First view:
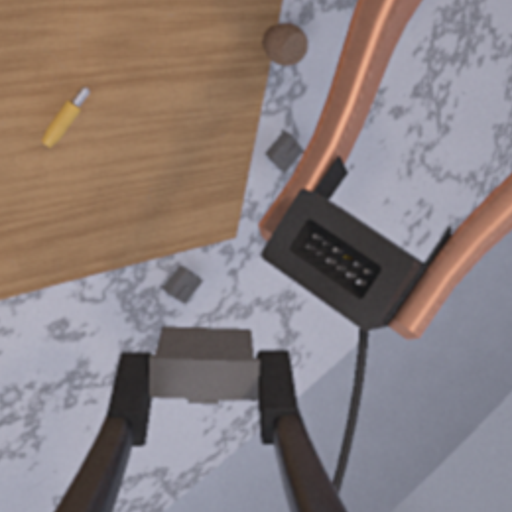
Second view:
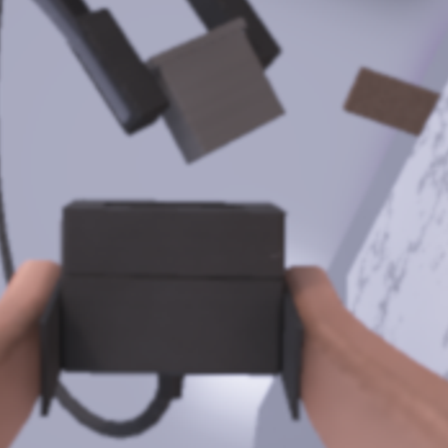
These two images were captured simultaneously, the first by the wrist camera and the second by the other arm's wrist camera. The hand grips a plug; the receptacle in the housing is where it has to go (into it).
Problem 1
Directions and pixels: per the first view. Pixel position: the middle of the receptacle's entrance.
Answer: [334, 258]
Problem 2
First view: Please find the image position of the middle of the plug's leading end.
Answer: [206, 344]
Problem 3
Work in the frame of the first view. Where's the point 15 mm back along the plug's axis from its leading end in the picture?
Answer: [204, 369]
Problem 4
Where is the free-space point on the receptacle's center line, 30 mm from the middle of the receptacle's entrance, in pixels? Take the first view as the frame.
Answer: [296, 250]
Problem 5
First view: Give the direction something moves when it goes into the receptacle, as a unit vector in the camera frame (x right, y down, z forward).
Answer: [0.40, 0.02, 0.92]
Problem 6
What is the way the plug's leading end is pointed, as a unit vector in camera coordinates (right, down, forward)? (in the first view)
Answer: [0.00, -0.28, 0.96]
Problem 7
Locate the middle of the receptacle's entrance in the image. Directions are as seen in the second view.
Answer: [174, 205]
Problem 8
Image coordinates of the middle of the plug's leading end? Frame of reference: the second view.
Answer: [237, 139]
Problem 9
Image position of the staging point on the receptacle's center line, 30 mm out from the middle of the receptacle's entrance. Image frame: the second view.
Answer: [177, 10]
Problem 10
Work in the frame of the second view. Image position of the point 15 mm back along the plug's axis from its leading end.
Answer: [201, 70]
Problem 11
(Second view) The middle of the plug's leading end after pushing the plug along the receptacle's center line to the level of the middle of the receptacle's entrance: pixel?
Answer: [236, 193]
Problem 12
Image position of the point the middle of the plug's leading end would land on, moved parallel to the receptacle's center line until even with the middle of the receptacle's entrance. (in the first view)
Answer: [223, 341]
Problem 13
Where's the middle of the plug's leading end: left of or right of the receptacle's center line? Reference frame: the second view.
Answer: Right
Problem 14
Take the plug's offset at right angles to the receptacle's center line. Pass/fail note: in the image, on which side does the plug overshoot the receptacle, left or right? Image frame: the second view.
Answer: Right
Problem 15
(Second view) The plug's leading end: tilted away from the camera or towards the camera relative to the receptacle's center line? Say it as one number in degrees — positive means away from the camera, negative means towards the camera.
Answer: -1
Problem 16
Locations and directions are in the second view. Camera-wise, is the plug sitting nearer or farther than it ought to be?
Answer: farther
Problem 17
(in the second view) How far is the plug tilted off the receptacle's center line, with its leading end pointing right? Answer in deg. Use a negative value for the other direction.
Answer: +29
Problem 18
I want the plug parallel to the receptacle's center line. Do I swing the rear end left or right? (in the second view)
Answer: Right
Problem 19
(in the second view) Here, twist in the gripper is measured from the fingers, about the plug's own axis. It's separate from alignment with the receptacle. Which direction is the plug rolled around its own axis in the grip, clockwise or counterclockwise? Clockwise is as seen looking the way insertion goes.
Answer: Clockwise
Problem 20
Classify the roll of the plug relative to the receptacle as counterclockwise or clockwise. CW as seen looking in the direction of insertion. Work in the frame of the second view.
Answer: Counterclockwise
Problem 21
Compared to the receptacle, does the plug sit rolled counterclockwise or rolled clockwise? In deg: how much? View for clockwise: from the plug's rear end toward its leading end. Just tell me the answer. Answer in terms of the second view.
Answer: 29 deg counterclockwise
